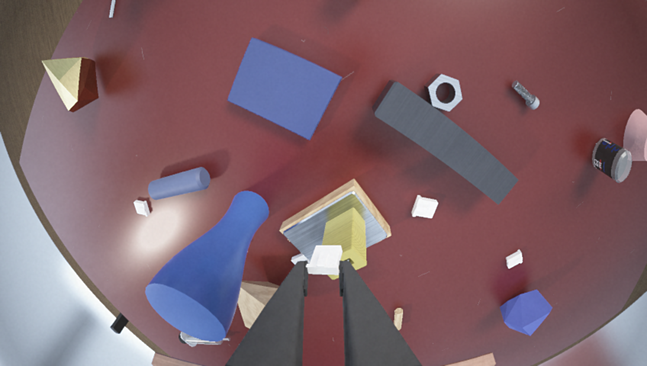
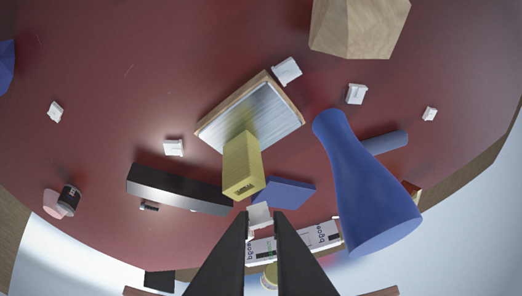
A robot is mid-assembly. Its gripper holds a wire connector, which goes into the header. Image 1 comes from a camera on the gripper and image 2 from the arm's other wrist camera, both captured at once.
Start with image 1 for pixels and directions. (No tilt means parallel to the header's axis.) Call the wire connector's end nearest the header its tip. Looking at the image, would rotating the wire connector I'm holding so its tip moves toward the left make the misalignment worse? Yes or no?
No

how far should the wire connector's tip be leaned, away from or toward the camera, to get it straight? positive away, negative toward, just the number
+4.6°

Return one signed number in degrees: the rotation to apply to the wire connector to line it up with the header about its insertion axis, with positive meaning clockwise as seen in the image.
-25.4

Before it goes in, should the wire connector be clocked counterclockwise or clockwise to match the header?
counterclockwise

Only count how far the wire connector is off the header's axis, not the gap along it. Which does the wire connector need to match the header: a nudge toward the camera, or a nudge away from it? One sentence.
It needs a nudge away from the camera.

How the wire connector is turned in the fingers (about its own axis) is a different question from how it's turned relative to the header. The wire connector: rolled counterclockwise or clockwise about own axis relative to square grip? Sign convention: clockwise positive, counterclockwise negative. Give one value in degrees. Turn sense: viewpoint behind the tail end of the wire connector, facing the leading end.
-12.7
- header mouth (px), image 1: (342, 265)
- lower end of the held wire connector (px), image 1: (329, 248)
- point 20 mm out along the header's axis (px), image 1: (339, 293)
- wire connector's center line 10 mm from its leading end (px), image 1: (324, 263)
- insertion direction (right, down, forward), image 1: [0.11, -0.44, 0.89]
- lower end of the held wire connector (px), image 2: (256, 205)
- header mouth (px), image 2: (243, 189)
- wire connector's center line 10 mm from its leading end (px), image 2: (260, 218)
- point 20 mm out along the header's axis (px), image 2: (246, 220)
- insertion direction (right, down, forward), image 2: [-0.11, -0.68, 0.72]
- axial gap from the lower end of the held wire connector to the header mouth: 3.0 mm
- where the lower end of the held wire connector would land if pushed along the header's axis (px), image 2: (256, 201)
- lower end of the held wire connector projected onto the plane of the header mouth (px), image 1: (329, 244)
